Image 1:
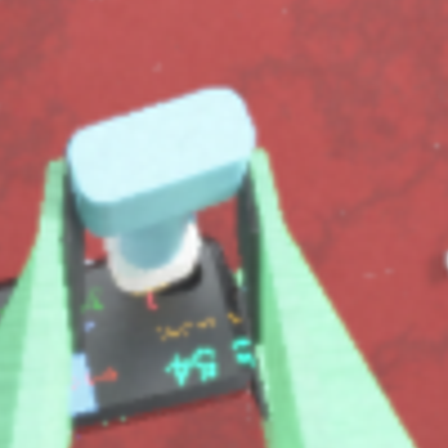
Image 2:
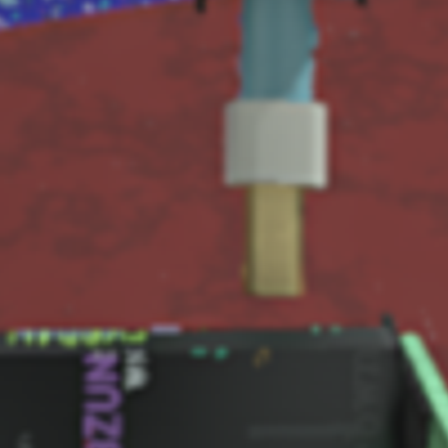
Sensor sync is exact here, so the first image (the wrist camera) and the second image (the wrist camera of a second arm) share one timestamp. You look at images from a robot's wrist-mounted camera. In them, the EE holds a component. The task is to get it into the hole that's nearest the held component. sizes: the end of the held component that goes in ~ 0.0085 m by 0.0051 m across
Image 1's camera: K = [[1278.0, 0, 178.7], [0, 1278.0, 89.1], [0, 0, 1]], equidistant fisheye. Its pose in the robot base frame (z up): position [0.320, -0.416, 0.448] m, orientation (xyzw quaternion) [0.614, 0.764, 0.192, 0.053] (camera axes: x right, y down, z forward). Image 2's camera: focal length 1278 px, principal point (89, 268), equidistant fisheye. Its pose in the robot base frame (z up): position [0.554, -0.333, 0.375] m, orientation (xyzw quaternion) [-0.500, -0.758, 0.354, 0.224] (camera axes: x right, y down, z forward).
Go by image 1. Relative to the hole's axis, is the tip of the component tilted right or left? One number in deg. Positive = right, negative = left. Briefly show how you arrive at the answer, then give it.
Tip at (147, 277)
50 mm back along its center line: (156, 198)
If it were straight, that would be at (140, 202)
The difference has a component of 16.3 px right
At about 7.29 px/mm, that's 16.3 / 7.29 = 2.2 mm
Its back end leans asin(2.2 / 50) = 3° that way, so its tip points left
Answer: -3

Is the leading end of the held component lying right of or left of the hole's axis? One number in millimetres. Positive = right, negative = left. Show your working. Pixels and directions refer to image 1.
Tip at (147, 277), hole at (175, 276)
Gap along the axis ≈ 4.5 mm
Pushed straight in, it lands at (148, 282)
Its miss has a component of 27.3 px left
Scale that way ≈ 5.61 px/mm
Offset = 27.3 / 5.61 = 4.9 mm
Answer: -4.9

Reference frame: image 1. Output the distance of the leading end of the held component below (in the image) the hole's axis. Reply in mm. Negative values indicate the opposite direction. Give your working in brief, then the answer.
Tip at (147, 277), hole at (175, 276)
Gap along the axis ≈ 4.5 mm
Pushed straight in, it lands at (148, 282)
Its miss has a component of 6.0 px down in the image
Scale that way ≈ 5.48 px/mm
Offset = 6.0 / 5.48 = 1.1 mm
Answer: 1.1
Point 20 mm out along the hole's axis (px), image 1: (175, 251)
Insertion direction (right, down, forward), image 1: [0.00, 0.35, 0.94]
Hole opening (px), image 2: (306, 326)
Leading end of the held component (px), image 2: (271, 295)
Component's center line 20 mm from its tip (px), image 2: (275, 155)
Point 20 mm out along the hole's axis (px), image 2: (303, 186)
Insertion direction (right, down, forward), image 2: [0.01, 1.00, -0.03]
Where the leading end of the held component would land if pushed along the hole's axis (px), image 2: (272, 326)
